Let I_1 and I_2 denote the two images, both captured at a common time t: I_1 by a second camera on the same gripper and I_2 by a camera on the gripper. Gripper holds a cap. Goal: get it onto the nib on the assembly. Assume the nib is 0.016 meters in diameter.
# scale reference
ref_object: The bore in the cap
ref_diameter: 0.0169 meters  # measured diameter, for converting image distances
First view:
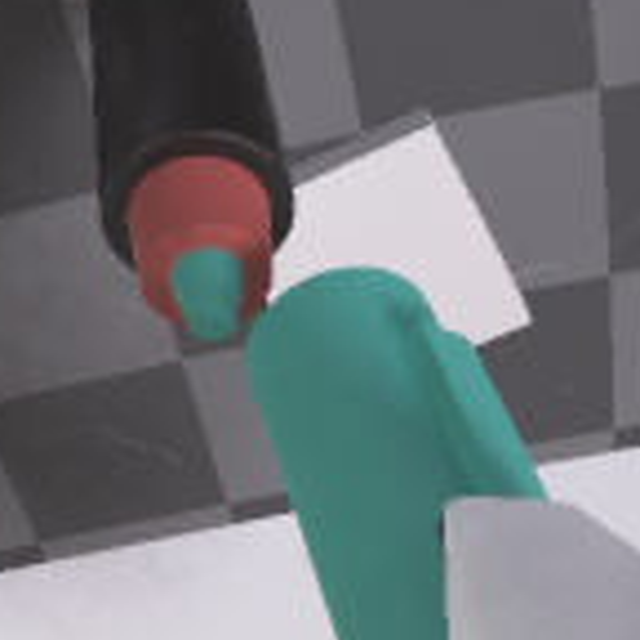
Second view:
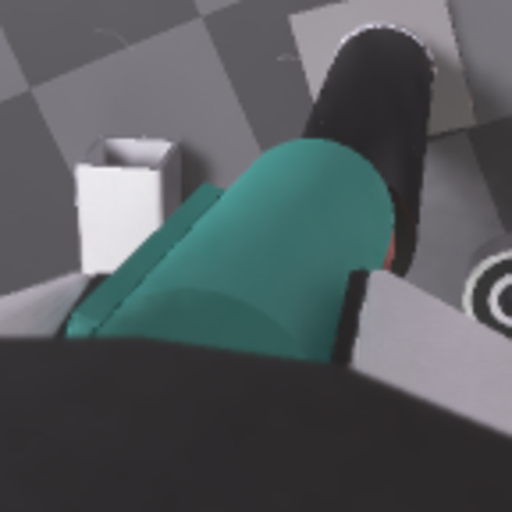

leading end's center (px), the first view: [339, 344]
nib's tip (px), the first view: [213, 323]
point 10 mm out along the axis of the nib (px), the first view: [221, 389]
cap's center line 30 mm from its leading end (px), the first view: [429, 560]
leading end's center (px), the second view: [313, 217]
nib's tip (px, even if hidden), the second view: [326, 299]
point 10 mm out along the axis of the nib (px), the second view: [317, 336]
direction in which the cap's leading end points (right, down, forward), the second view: [0.05, -0.29, 0.96]
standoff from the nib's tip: 3 mm
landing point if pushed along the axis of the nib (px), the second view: [316, 208]
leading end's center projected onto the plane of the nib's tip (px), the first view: [335, 326]
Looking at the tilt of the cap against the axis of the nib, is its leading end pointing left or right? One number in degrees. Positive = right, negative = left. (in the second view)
+4
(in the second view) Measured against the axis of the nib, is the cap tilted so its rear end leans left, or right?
left
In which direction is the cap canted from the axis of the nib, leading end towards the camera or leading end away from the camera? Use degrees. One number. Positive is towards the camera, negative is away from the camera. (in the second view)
-7
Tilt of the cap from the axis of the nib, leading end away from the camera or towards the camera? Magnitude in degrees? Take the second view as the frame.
away, 7°
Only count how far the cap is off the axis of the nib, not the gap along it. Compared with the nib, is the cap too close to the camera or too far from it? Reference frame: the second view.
Too close
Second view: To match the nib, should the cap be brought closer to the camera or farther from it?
Farther
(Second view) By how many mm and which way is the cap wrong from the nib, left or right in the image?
4 mm left
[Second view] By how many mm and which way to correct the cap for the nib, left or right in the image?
4 mm right
